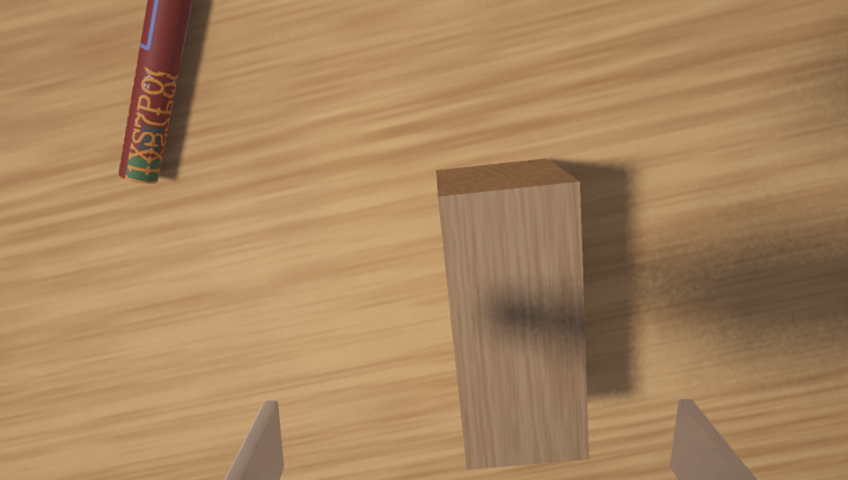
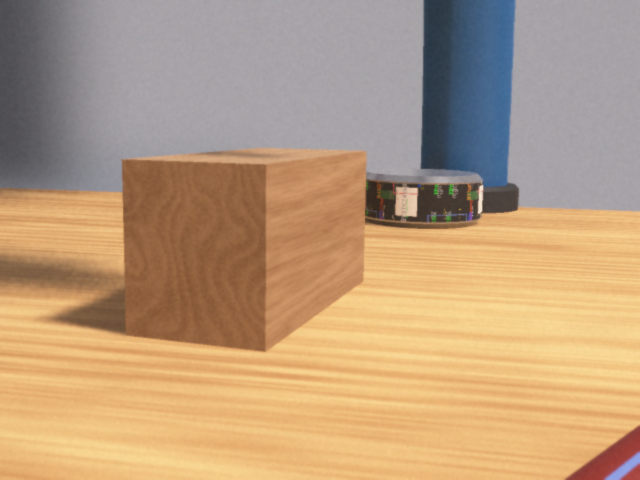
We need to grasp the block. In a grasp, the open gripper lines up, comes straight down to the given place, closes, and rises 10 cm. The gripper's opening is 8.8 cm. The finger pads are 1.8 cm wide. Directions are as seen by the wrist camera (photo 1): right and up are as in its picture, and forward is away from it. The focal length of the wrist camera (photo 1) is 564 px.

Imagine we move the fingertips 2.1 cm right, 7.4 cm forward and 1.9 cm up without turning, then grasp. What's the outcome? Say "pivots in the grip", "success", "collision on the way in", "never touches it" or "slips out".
never touches it

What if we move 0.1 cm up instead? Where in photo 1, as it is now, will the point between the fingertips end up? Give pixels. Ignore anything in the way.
(476, 429)

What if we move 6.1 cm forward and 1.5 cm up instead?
(459, 326)

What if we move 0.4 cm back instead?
(478, 439)

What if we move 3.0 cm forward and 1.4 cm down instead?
(467, 448)

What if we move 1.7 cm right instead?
(552, 433)

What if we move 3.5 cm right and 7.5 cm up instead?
(630, 98)

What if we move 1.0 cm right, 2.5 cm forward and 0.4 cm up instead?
(504, 387)
